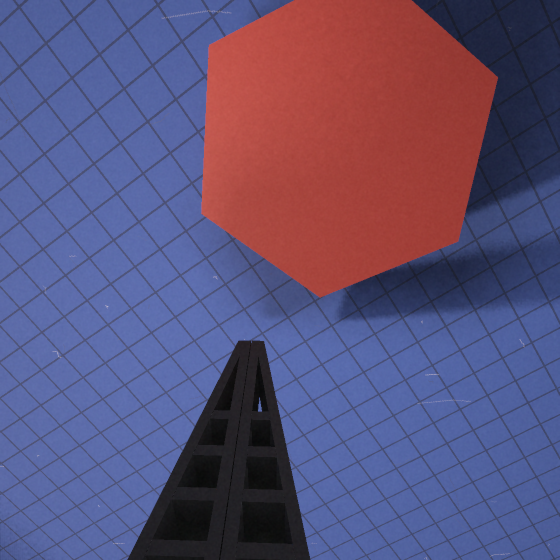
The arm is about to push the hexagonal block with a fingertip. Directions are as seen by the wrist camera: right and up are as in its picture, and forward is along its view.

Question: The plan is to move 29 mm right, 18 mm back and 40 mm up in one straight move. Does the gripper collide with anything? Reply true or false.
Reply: true
